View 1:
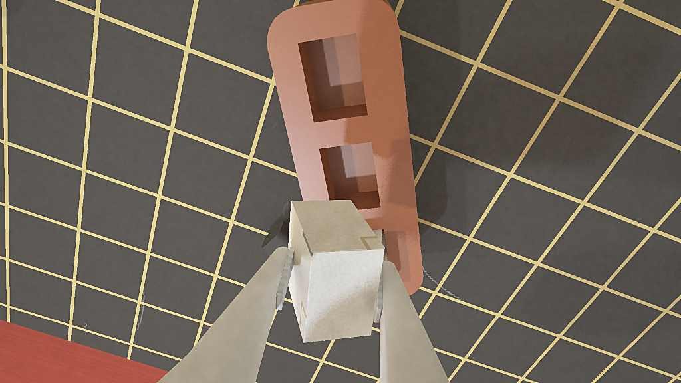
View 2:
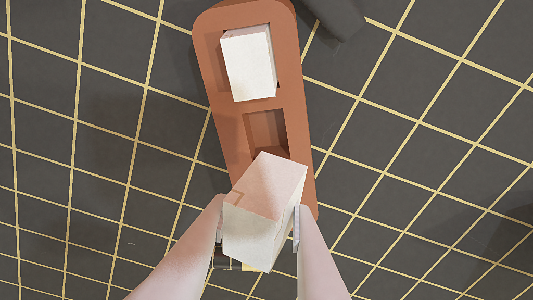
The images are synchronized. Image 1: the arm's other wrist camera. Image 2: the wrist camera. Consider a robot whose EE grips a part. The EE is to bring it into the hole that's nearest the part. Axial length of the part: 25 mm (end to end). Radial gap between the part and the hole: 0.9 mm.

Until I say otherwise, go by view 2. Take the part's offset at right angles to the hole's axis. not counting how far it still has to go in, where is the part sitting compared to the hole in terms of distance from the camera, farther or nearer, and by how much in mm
nearer, 1.6 mm
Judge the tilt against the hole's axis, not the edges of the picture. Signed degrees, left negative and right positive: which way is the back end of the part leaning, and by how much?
-19°
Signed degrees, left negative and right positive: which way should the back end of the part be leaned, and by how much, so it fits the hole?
+19°
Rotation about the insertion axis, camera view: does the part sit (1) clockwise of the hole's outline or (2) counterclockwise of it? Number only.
1
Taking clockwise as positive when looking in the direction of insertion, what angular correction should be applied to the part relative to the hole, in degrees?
-16°
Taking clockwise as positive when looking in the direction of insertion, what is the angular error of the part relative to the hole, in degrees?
16°
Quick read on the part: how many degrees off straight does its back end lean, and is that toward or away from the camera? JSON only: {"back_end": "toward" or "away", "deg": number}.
{"back_end": "away", "deg": 6}
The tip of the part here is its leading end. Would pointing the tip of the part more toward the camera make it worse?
Yes
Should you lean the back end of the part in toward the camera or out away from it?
toward
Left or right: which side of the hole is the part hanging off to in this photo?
right
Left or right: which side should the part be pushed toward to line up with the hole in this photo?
left
